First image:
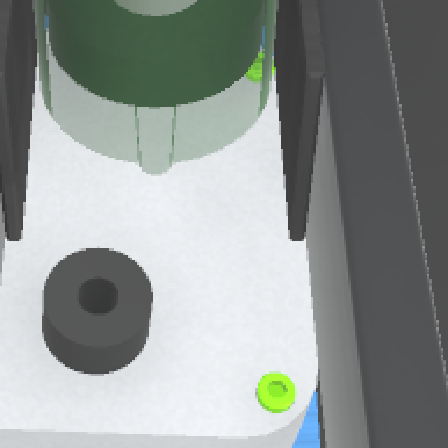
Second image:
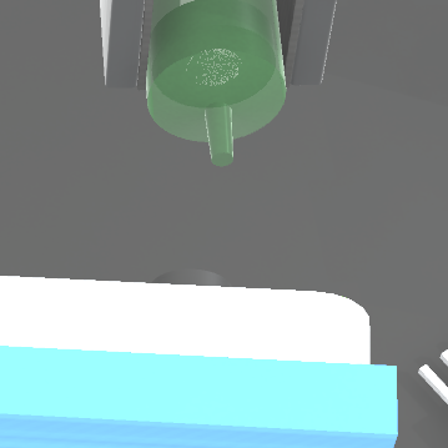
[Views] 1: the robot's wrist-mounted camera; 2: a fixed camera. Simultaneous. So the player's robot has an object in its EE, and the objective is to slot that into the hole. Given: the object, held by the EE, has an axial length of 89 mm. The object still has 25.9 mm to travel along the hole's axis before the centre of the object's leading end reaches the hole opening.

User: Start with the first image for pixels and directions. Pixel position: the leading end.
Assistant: (155, 162)

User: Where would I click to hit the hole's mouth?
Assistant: (98, 296)

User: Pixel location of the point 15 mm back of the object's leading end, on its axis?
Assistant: (155, 62)

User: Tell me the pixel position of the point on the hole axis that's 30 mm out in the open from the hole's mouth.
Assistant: (111, 153)

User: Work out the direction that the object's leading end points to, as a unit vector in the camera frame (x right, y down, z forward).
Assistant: [0.00, 0.73, 0.68]

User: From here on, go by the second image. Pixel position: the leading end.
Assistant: (222, 159)

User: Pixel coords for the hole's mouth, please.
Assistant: (190, 290)

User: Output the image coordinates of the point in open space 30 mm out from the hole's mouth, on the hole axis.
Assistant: (194, 130)

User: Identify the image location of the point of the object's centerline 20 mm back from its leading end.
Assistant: (213, 66)

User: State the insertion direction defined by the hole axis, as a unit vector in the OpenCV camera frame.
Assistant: [-0.07, 0.89, -0.45]

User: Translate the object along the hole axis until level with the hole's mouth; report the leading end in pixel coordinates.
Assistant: (220, 298)

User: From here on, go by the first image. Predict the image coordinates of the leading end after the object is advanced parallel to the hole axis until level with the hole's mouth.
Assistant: (138, 283)

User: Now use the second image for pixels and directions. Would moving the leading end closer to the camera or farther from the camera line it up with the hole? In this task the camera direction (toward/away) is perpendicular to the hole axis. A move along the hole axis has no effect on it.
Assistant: closer

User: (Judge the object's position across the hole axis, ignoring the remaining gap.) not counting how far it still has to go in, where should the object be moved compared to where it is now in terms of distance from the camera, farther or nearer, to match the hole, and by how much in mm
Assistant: nearer, 2.3 mm

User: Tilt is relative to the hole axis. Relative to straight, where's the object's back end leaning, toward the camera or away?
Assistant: It's leaning away from the camera.

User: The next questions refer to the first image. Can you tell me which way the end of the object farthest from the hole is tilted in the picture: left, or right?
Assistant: Left

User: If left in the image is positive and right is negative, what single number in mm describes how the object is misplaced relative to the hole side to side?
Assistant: -4.6 mm

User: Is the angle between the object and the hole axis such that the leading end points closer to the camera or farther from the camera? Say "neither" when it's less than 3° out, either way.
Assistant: closer

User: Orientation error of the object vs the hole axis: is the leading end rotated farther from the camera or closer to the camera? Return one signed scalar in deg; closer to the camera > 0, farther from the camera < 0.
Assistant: 6
